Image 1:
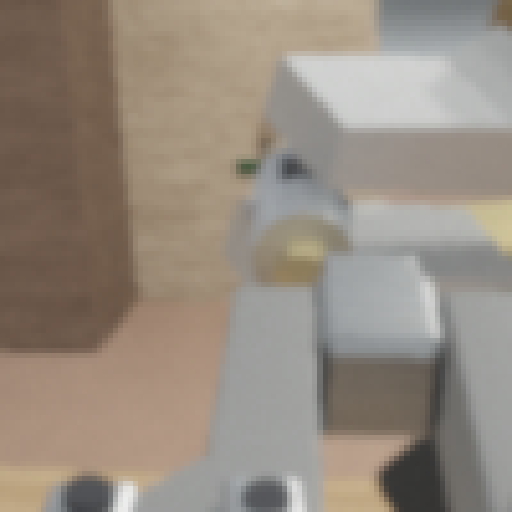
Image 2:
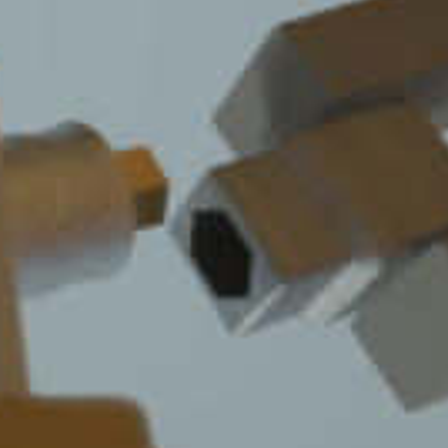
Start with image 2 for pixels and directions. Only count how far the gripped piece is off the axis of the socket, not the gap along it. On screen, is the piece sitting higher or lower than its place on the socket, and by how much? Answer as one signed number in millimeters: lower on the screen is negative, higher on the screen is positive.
+7.2 mm
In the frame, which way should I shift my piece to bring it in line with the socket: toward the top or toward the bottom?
bottom
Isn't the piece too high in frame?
Yes
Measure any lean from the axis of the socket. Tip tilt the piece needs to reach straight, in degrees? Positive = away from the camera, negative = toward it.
-4°
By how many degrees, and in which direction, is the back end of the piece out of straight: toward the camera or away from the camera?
4°, toward the camera
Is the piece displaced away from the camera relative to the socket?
Yes
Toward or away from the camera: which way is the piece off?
Away from the camera
